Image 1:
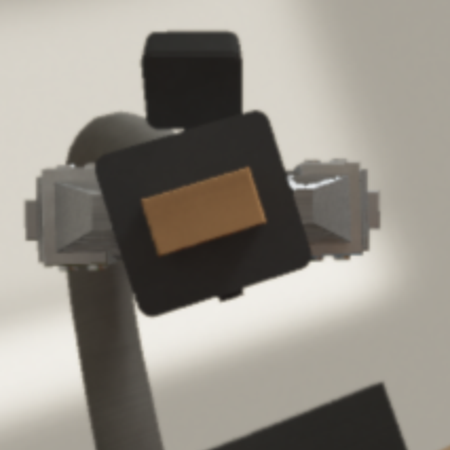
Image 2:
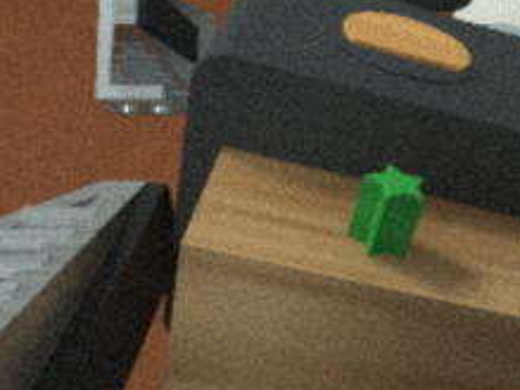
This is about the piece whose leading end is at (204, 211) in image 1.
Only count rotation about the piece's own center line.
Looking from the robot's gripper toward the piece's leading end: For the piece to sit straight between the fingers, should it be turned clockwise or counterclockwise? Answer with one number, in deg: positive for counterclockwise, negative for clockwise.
15.7
